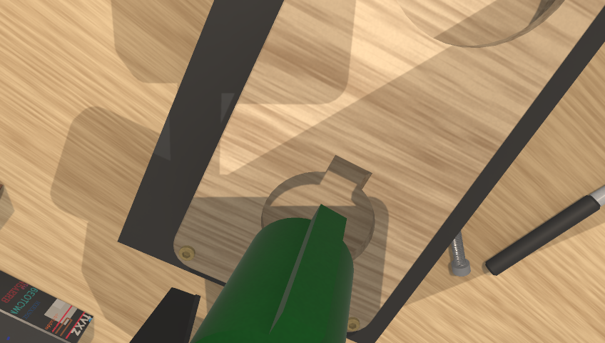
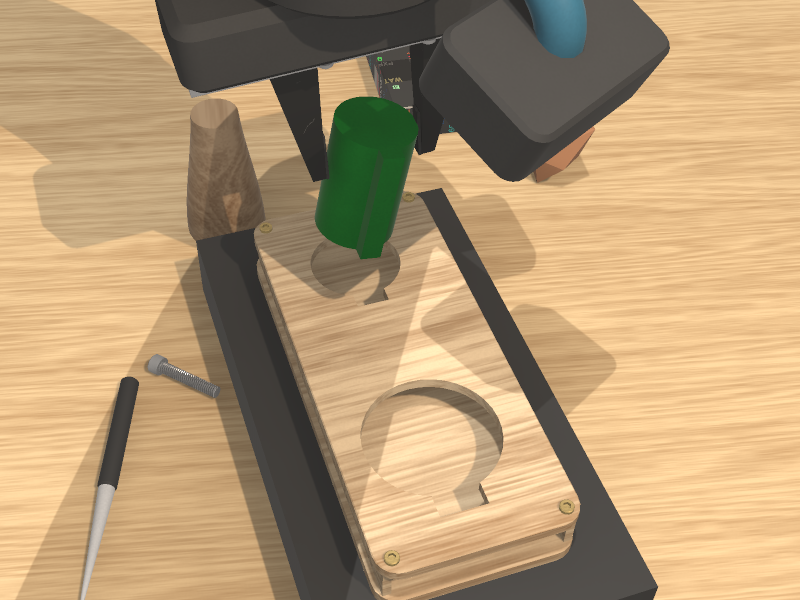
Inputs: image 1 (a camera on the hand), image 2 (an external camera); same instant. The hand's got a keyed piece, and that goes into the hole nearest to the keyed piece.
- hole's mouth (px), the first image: (317, 223)
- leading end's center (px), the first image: (299, 267)
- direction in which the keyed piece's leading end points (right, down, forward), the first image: [0.17, -0.30, 0.94]
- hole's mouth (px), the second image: (355, 262)
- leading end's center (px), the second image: (354, 222)
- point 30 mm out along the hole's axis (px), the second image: (355, 205)
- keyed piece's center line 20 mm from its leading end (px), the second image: (363, 181)
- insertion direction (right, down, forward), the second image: [-0.03, 0.67, 0.74]
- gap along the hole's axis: 14.0 mm
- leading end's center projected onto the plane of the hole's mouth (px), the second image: (354, 248)
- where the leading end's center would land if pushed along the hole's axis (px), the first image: (300, 240)
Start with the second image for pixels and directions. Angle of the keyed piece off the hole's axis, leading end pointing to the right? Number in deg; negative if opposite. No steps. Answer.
-10
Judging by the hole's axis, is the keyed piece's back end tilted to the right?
yes
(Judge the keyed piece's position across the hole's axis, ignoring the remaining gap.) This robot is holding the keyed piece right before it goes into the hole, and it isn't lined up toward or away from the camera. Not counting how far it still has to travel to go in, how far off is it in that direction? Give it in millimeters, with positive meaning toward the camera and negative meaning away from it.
-7.8 mm
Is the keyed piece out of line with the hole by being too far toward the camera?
No
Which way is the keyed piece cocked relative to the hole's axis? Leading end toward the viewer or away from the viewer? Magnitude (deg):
2° toward
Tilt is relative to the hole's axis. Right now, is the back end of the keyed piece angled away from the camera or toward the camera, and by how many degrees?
Away from the camera, 2 degrees
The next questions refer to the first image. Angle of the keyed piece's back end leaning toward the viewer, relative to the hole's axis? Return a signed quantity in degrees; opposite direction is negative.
5
